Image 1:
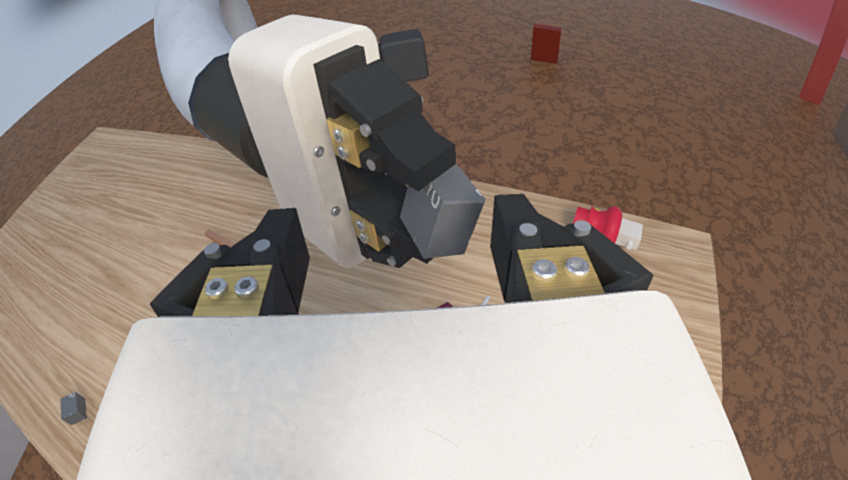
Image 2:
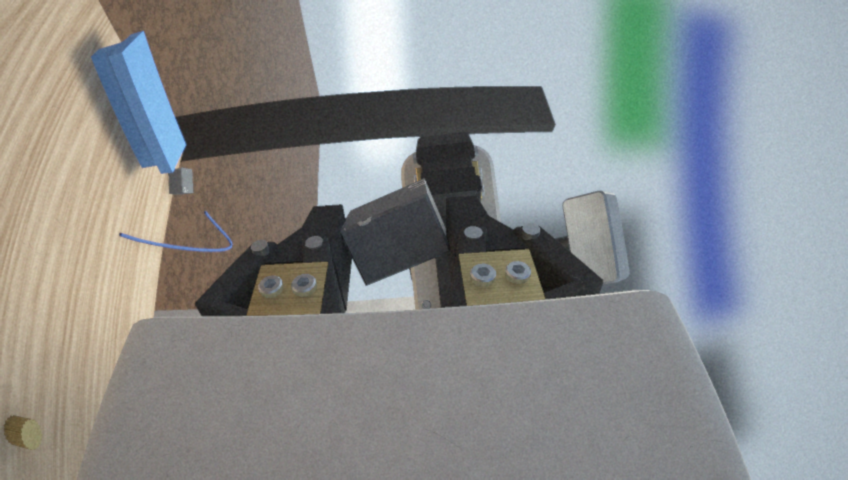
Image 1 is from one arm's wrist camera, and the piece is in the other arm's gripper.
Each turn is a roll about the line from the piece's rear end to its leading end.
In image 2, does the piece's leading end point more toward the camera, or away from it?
away

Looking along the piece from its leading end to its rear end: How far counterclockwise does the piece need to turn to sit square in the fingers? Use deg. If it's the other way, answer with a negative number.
20

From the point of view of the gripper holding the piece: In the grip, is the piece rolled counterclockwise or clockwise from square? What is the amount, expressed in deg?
20° counterclockwise
